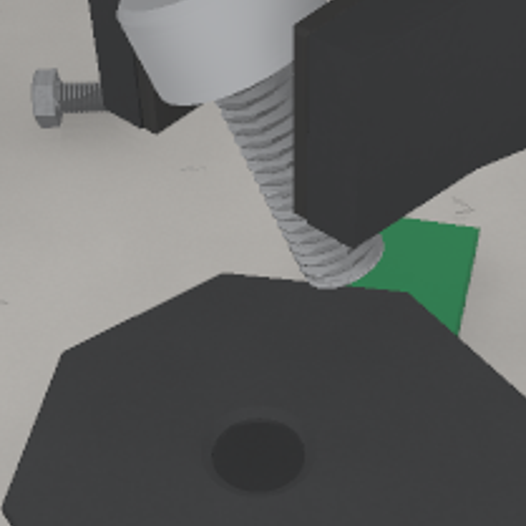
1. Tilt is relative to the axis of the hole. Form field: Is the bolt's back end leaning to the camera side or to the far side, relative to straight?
The back end leans 9° to the far side.

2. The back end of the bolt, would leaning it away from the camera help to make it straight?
No

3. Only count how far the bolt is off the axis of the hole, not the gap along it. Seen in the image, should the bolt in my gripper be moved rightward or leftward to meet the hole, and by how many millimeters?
Leftward, 10.1 mm

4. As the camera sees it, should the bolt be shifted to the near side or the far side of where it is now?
the near side

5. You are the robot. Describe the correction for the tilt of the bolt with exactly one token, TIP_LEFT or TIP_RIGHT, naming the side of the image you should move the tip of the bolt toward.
TIP_LEFT

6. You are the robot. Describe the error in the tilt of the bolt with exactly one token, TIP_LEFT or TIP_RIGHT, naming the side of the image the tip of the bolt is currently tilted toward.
TIP_RIGHT

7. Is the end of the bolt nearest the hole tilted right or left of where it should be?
right
